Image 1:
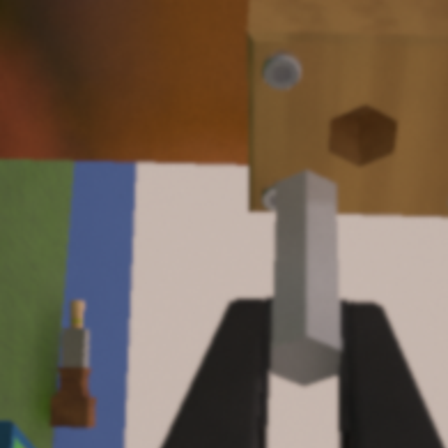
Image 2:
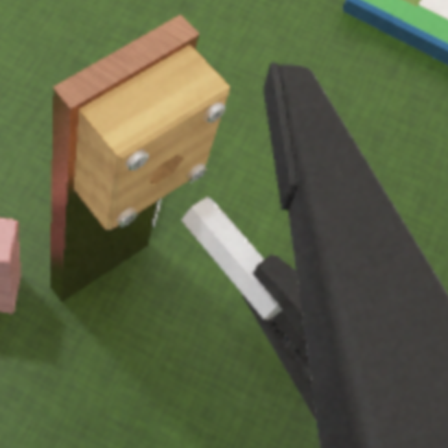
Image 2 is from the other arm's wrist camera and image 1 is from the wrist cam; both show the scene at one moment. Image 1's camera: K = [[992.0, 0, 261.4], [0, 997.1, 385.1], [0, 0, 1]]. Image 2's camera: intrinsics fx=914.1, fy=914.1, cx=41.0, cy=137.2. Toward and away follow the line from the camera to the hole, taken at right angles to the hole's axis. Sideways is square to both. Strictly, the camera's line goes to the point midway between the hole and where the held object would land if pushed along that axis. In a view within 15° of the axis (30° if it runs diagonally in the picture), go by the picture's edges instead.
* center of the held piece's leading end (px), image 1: [305, 196]
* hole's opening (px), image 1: [362, 136]
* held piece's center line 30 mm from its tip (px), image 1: [305, 334]
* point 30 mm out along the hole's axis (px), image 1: [367, 262]
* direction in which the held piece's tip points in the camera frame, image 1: [0.03, -0.78, 0.63]
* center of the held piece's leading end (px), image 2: [196, 210]
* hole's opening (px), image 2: [165, 169]
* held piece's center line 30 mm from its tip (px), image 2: [267, 292]
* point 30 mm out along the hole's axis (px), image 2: [235, 251]
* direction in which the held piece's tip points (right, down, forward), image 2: [-0.56, -0.71, 0.43]
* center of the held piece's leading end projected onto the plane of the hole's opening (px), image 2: [171, 179]
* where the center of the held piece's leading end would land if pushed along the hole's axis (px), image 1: [306, 151]

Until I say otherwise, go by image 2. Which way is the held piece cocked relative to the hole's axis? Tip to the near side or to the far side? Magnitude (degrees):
far side, 1 deg

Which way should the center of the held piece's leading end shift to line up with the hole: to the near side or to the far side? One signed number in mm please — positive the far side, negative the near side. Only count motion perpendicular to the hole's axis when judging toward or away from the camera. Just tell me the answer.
-9.9

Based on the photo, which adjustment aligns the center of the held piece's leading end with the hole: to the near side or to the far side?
near side

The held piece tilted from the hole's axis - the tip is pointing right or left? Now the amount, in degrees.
0 deg

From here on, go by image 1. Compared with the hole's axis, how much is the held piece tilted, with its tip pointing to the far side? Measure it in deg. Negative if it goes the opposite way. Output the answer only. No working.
0

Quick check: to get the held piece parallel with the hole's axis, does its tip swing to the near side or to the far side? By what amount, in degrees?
0 deg

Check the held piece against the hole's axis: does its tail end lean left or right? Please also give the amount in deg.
right, 1 deg
